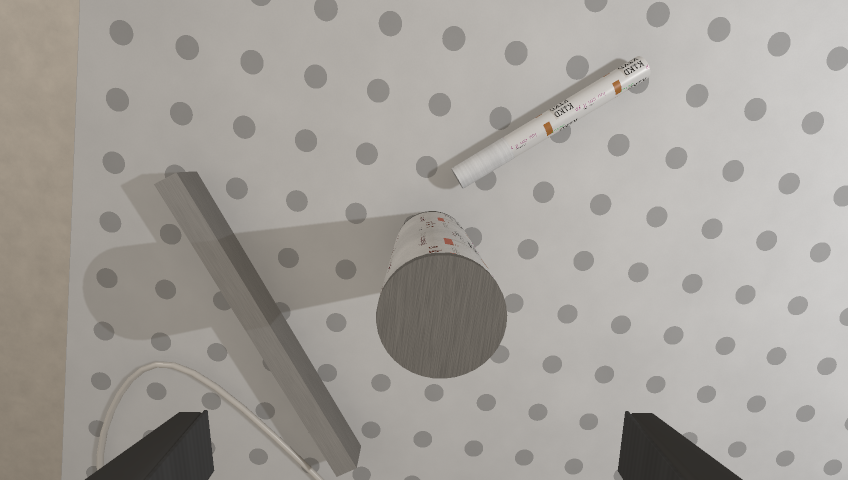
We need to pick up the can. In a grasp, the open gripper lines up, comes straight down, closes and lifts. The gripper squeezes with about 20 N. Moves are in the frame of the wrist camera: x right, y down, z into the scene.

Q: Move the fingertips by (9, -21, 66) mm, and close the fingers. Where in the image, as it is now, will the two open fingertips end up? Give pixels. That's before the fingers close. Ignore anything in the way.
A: (316, 312) and (566, 313)

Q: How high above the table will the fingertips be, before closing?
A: 125 mm

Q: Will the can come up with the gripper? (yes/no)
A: yes

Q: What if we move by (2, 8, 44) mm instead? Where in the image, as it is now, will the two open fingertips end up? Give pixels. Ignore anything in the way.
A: (279, 401) and (567, 402)

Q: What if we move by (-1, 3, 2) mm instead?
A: (212, 447) and (613, 447)

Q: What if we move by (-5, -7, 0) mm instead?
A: (193, 414) and (603, 415)
